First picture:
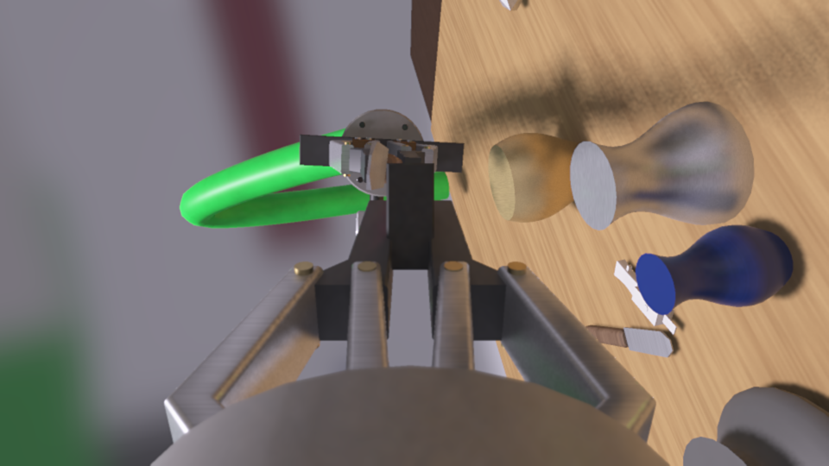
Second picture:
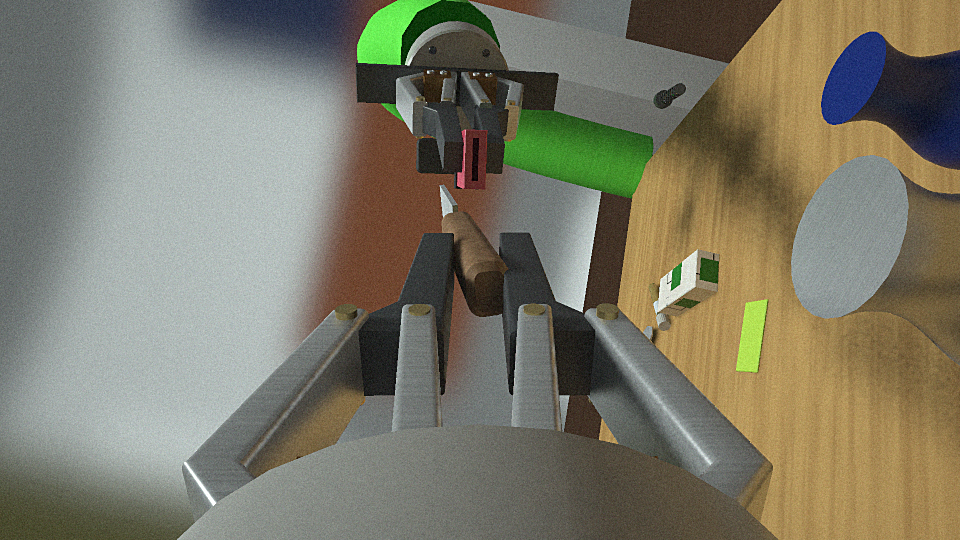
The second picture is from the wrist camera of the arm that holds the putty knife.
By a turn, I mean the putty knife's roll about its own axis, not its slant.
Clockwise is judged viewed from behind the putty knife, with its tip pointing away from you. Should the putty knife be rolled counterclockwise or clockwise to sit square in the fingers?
Clockwise
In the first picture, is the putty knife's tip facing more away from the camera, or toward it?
Toward
